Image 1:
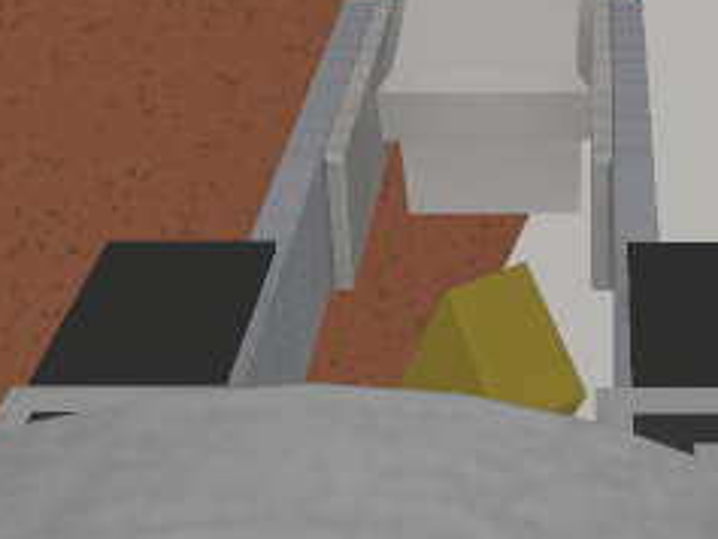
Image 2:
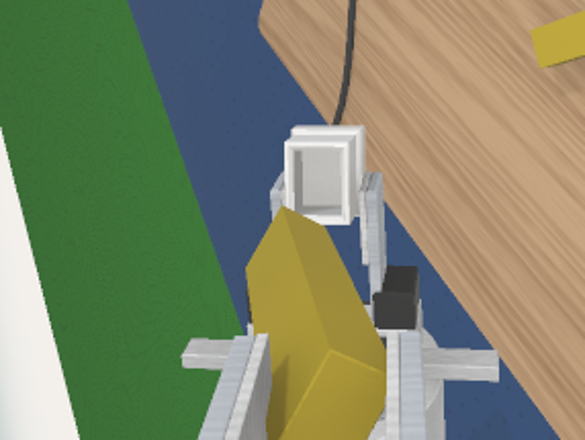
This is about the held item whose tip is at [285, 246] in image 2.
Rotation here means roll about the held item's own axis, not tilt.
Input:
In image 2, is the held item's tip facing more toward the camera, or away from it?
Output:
Away
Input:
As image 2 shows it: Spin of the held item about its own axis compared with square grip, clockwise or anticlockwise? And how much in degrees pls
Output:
Clockwise, 32°
